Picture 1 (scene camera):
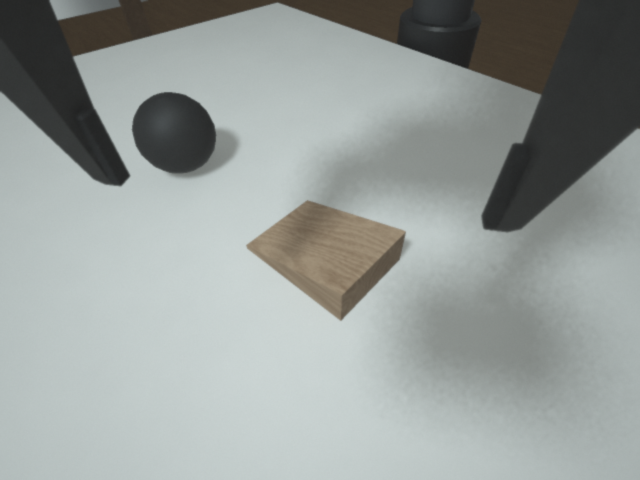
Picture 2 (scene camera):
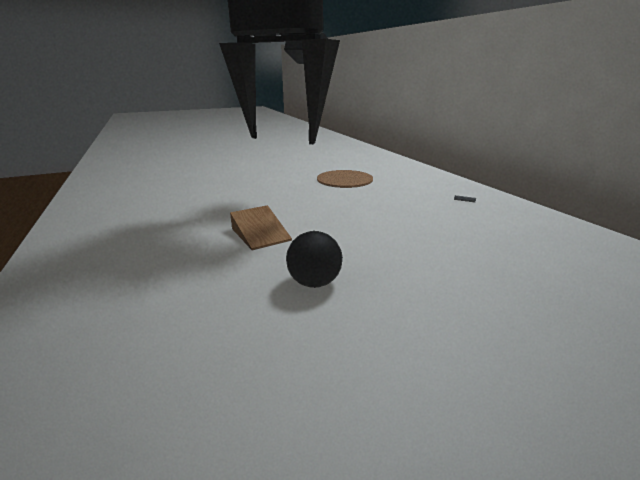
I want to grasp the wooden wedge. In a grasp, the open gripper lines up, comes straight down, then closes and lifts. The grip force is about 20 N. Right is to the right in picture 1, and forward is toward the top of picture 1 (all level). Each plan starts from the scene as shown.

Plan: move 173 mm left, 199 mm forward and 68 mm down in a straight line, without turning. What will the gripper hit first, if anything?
The ball

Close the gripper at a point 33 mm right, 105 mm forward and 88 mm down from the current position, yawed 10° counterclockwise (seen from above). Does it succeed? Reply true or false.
false

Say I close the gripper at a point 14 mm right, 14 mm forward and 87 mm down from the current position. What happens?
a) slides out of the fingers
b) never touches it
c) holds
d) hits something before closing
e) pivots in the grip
b

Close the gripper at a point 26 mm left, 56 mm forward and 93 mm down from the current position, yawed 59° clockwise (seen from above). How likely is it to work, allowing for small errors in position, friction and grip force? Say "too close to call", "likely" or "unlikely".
unlikely

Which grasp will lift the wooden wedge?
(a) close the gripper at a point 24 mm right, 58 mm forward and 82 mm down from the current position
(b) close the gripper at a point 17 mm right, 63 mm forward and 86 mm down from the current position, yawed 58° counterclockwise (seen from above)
(b)
